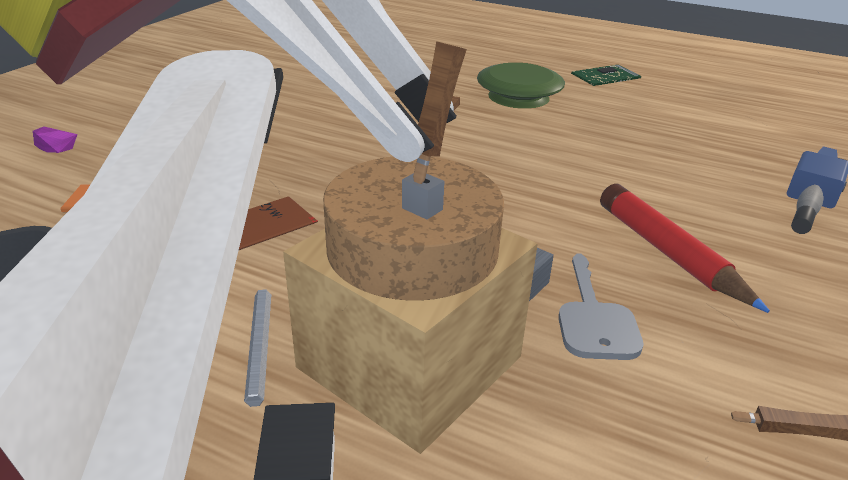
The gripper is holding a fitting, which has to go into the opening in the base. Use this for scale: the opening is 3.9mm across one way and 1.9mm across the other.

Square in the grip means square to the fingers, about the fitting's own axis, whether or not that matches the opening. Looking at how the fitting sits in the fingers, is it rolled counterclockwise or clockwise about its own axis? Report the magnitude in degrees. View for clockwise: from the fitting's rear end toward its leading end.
Hard to tell from this view: somewhere between 19 deg clockwise and 15 deg counterclockwise. A closer look or another angle would help.

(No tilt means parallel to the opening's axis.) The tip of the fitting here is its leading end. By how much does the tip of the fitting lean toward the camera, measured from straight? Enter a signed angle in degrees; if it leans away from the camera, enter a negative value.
17°

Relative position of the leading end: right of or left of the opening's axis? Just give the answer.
left

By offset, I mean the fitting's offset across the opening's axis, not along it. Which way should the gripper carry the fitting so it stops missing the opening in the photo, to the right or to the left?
It should carry it to the right.

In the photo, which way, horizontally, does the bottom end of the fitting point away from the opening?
Left

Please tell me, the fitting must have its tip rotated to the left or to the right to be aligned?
To the right.

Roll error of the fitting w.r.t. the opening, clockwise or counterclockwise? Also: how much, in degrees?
Hard to tell from this view: probably between 5 deg clockwise and 30 deg counterclockwise. A closer look or another angle would help.

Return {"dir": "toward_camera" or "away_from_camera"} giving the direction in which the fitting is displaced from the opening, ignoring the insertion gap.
{"dir": "toward_camera"}

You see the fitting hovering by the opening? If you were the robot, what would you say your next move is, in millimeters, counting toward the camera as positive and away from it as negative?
-2.4 mm
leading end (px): (417, 182)
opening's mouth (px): (423, 180)
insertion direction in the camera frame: [-0.03, 0.83, 0.56]
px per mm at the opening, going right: 3.8

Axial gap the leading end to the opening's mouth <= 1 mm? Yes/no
yes
